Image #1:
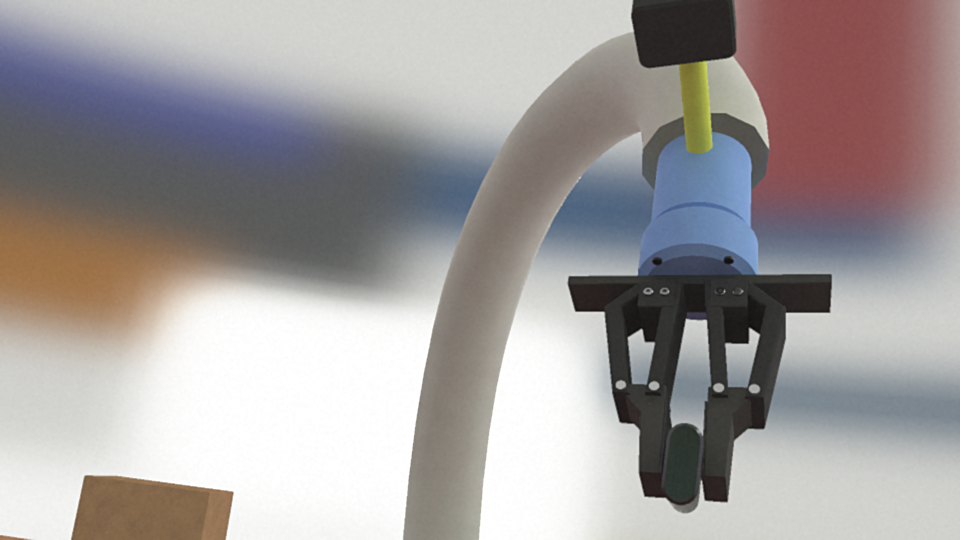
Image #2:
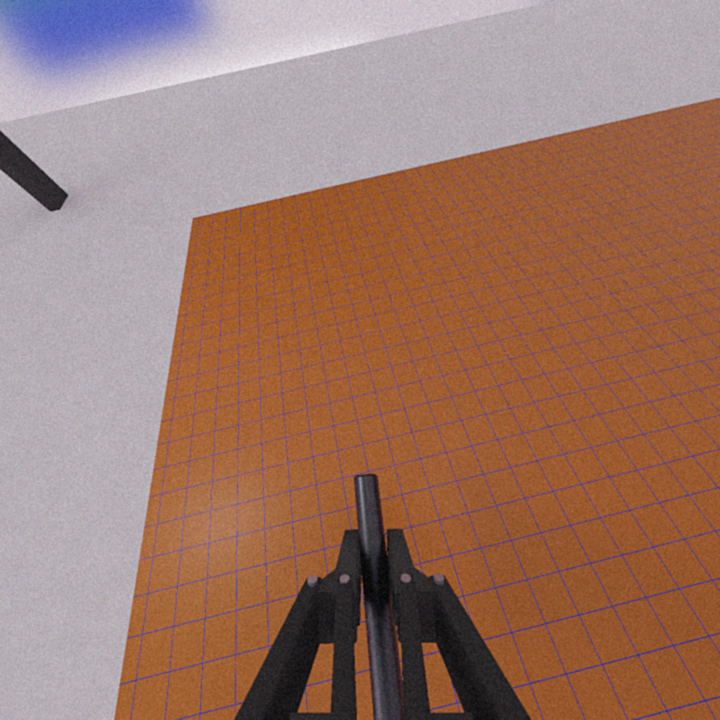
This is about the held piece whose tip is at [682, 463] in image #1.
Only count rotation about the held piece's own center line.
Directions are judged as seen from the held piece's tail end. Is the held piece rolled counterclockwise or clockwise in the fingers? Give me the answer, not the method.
Counterclockwise

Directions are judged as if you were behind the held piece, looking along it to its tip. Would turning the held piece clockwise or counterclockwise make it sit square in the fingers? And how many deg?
Clockwise, 5 deg

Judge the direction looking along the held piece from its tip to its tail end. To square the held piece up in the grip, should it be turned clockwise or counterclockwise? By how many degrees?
Counterclockwise, 5 deg

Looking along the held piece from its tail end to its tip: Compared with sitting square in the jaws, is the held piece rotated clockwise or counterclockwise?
Counterclockwise
